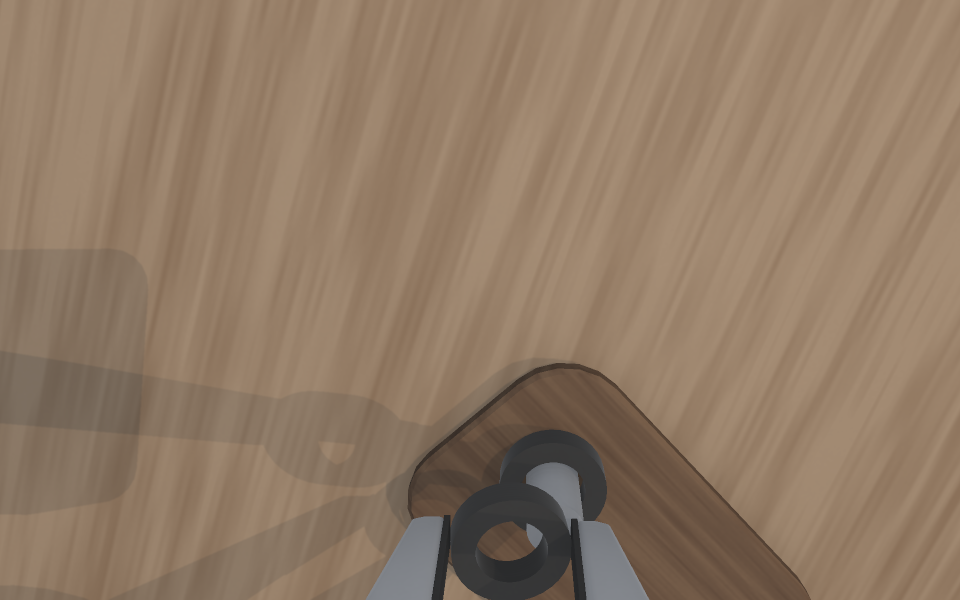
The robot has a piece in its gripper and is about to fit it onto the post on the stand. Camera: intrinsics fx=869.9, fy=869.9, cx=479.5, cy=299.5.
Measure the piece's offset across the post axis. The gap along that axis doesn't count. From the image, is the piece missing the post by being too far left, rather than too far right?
Yes

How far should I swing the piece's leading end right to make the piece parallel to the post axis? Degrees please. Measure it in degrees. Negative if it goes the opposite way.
7

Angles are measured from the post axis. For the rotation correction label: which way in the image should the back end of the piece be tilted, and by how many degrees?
Left, 7°

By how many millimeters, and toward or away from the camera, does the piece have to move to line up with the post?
0.6 mm away from the camera.

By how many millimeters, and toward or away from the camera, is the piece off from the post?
0.6 mm toward the camera.

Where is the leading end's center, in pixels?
[508, 531]

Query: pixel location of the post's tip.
[555, 530]

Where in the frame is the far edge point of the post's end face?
[555, 555]

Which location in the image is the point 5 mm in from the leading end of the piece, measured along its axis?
[511, 551]

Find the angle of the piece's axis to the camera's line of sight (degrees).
36°

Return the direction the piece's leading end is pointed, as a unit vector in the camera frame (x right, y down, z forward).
[-0.07, -0.35, 0.93]

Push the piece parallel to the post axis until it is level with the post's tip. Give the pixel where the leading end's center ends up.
[508, 527]

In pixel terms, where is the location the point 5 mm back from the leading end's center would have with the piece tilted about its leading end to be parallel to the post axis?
[507, 550]

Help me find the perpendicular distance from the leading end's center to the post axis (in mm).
7.4 mm
